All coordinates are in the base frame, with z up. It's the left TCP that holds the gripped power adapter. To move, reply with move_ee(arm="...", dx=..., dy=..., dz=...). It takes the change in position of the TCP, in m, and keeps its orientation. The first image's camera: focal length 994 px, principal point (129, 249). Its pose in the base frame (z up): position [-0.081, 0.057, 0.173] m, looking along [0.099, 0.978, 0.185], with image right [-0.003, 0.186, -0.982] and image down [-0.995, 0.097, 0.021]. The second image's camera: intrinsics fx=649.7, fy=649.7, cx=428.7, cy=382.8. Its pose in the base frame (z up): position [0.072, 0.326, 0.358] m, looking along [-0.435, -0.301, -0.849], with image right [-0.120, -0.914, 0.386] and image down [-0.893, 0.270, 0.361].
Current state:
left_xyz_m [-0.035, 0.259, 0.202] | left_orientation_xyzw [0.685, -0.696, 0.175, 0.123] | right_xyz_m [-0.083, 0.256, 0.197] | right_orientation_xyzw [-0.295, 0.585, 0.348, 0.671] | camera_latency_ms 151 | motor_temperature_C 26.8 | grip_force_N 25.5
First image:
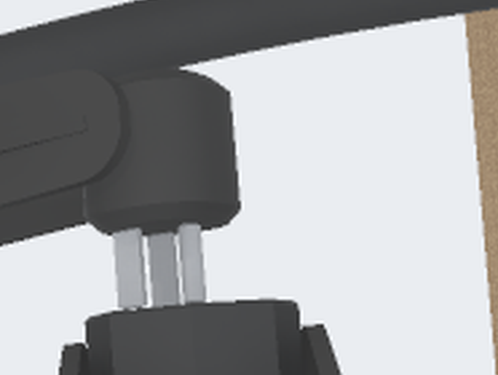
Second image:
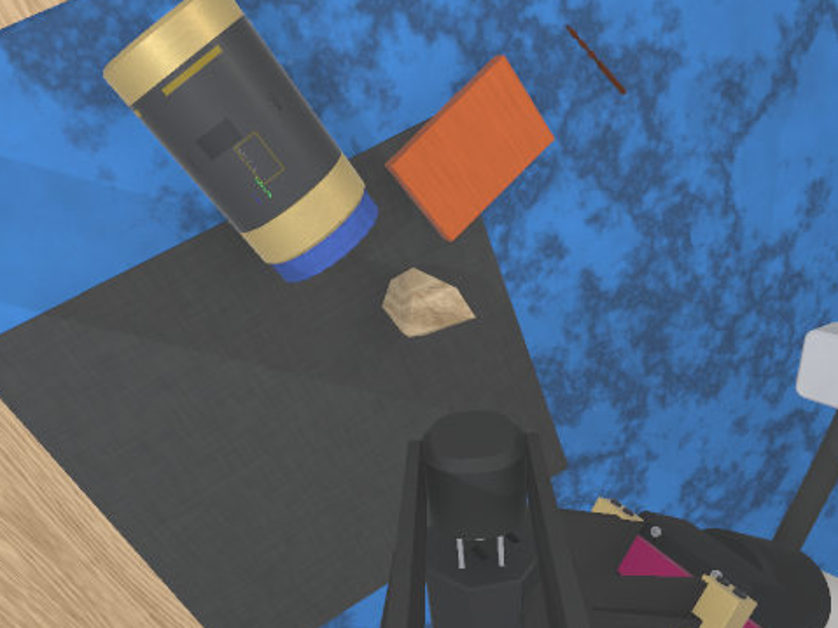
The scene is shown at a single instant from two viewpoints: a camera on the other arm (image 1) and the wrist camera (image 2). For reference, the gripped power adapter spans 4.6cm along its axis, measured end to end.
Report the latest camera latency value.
151 ms
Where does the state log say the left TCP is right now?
[-0.035, 0.259, 0.202]
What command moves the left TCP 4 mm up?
move_ee(arm="left", dx=0.000, dy=0.000, dz=0.004)
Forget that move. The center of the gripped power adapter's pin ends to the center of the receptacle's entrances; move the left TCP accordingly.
move_ee(arm="left", dx=-0.001, dy=-0.005, dz=-0.006)
